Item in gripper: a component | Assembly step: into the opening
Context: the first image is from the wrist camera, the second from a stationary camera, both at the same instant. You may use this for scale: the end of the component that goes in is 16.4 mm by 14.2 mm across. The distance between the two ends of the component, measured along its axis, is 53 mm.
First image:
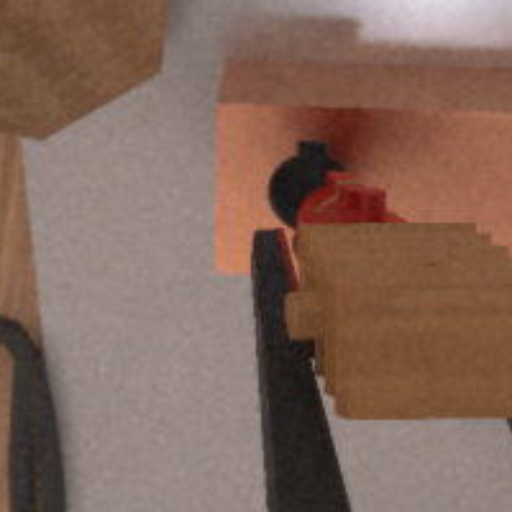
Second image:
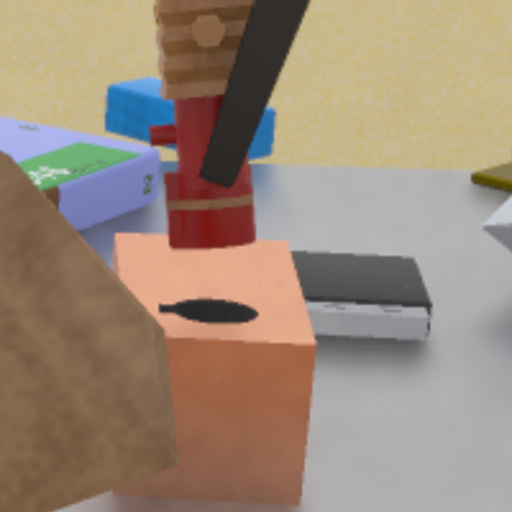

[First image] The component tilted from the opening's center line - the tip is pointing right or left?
left

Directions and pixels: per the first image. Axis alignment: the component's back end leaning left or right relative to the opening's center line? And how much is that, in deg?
12 degrees right

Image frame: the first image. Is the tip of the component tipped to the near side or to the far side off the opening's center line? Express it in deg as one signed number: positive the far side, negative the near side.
7

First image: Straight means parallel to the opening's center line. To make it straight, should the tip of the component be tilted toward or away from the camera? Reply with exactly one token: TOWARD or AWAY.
TOWARD
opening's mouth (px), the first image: (311, 193)
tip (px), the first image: (335, 222)
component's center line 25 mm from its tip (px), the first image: (378, 272)
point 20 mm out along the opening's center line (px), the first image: (315, 241)
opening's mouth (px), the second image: (214, 311)
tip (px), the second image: (219, 245)
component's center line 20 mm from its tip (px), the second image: (211, 139)
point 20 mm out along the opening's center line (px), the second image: (223, 209)
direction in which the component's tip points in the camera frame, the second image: [0.10, 0.98, 0.19]
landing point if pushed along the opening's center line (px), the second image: (213, 305)
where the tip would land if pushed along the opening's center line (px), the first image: (331, 194)

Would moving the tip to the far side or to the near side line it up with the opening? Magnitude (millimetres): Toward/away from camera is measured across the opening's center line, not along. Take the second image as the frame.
4 mm to the near side

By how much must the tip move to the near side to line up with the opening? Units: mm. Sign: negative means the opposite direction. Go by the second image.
4
